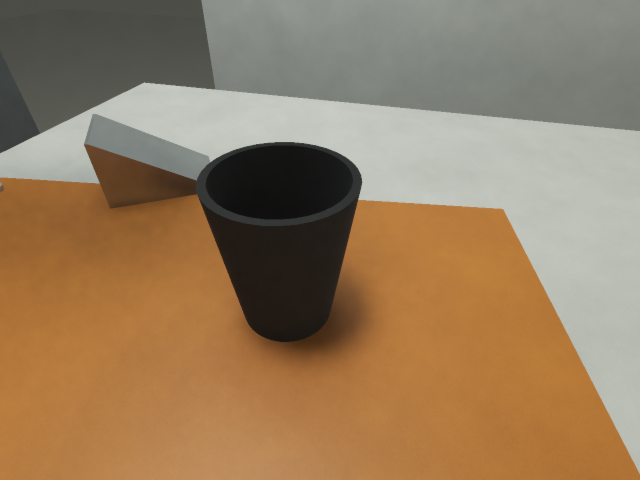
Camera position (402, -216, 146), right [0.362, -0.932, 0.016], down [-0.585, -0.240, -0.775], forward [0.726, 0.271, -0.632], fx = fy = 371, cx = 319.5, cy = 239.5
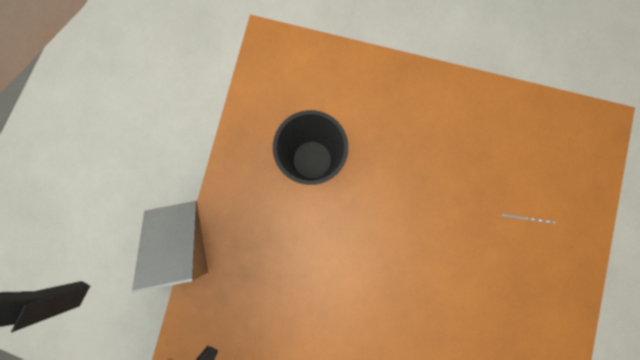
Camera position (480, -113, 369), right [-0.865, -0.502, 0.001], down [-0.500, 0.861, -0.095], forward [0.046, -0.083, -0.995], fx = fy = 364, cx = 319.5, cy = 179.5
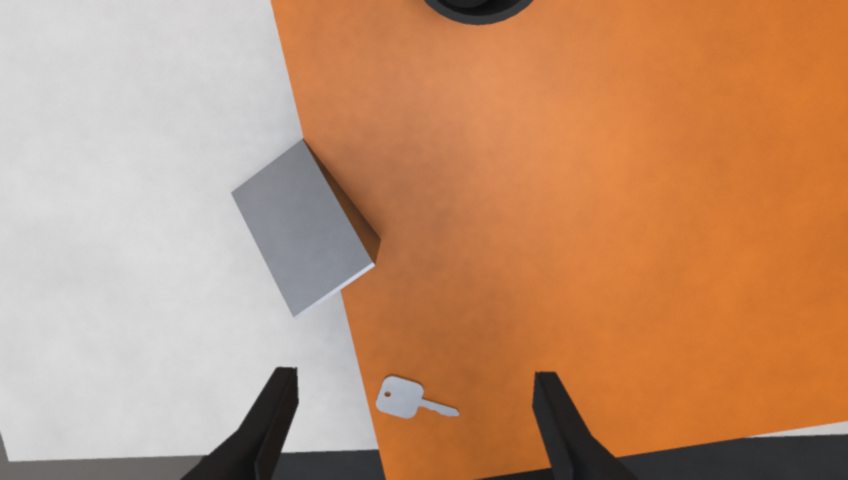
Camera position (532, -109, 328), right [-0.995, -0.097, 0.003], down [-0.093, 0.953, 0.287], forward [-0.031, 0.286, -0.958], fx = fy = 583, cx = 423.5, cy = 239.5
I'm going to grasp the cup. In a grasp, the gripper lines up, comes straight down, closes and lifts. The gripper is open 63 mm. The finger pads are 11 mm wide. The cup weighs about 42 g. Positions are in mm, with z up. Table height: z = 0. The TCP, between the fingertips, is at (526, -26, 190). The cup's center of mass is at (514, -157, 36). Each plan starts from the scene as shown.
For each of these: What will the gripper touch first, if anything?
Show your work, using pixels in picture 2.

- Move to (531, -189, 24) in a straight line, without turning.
Path of the gripper's tip: (143, 325) to (312, 120)
Height above the table: 190 mm to 24 mm
After 163 mm, a finger hits the cup at (319, 179).
Answer: The cup

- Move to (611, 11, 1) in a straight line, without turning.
Path of the gripper's tip: (143, 325) to (142, 256)
Height above the table: 190 mm to 1 mm
After 160 mm, a finger hits the steel wedge at (173, 284).
Answer: The steel wedge

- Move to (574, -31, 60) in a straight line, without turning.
Path of the gripper's tip: (143, 325) to (173, 243)
Height above the table: 190 mm to 60 mm
Nothing is in the way.
Answer: Nothing
